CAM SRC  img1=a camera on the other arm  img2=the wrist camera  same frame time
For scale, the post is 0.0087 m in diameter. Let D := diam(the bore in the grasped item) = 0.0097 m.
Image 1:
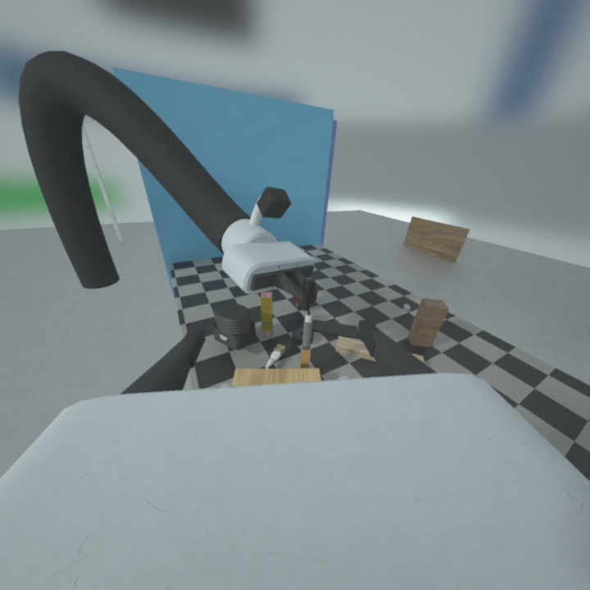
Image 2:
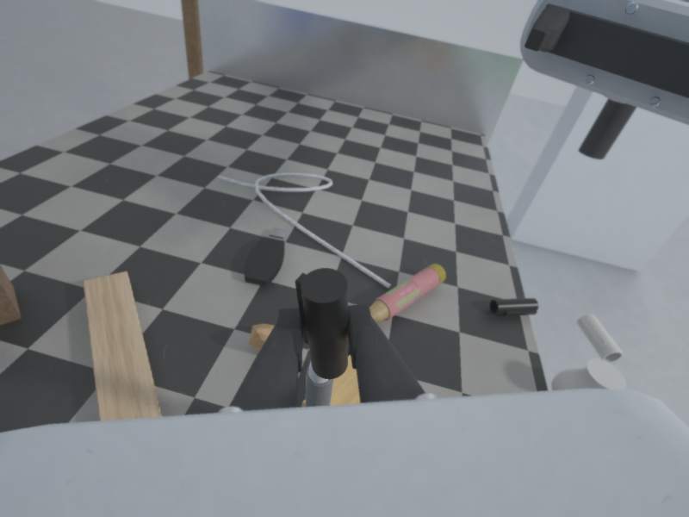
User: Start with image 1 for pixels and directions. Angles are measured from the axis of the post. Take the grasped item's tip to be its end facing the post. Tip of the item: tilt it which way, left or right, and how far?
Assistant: 4° to the right
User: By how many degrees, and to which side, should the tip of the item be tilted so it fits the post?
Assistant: 4° to the right
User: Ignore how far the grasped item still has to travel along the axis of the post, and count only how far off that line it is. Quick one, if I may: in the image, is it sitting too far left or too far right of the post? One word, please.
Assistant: left
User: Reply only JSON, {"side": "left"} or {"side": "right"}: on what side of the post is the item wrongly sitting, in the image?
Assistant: {"side": "left"}
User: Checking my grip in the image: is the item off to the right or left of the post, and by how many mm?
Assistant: Left, 5.7 mm
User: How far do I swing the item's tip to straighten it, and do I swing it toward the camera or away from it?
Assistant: 4°, away from the camera
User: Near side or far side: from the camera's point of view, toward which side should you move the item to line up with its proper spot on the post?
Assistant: Near side
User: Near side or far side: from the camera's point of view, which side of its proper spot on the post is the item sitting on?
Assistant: Far side
